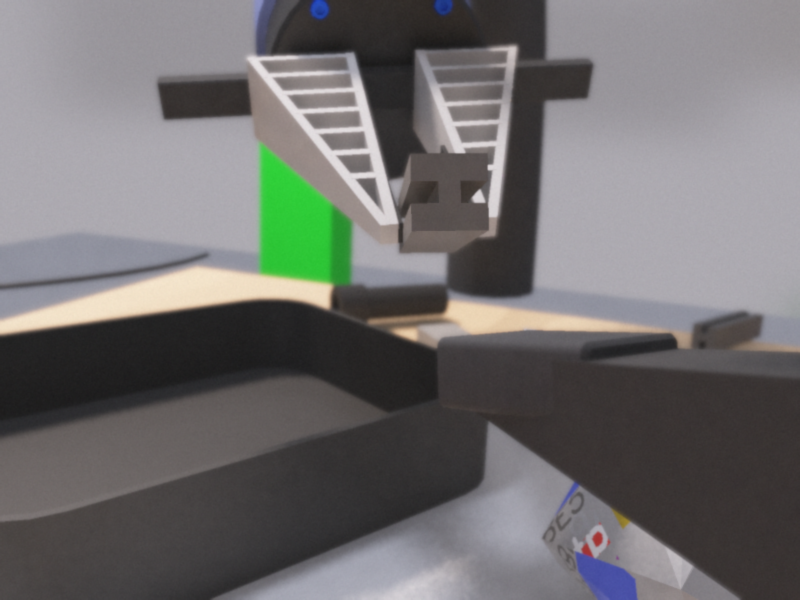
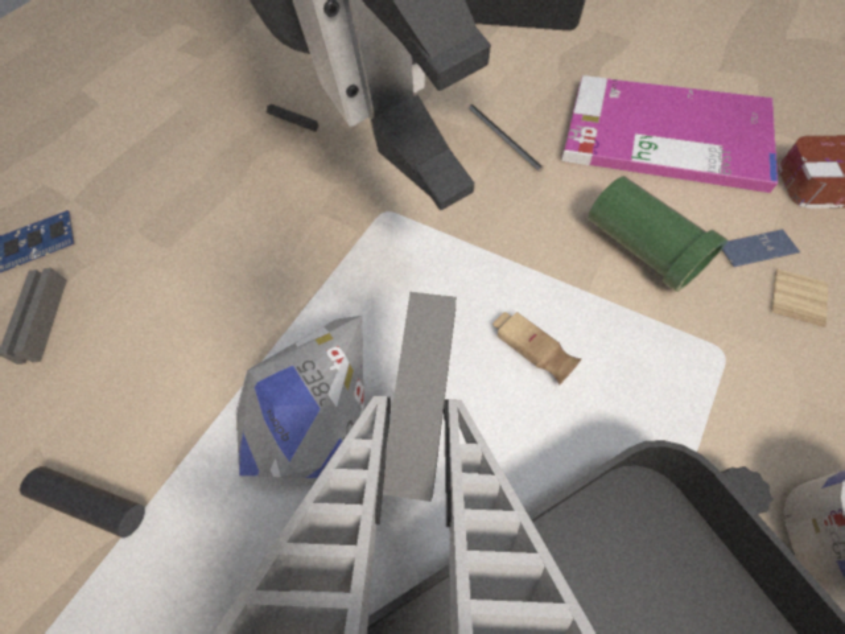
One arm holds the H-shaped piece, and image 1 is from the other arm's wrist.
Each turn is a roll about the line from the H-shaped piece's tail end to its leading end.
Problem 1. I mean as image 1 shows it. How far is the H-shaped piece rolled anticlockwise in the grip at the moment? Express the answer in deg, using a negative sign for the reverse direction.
-4.1
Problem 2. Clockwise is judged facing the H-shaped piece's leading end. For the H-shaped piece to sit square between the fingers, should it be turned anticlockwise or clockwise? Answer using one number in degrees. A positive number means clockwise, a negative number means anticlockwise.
-4.1
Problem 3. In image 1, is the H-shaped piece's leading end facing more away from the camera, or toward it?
Toward
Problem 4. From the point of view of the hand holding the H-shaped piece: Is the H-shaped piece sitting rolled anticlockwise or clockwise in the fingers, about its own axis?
Anticlockwise
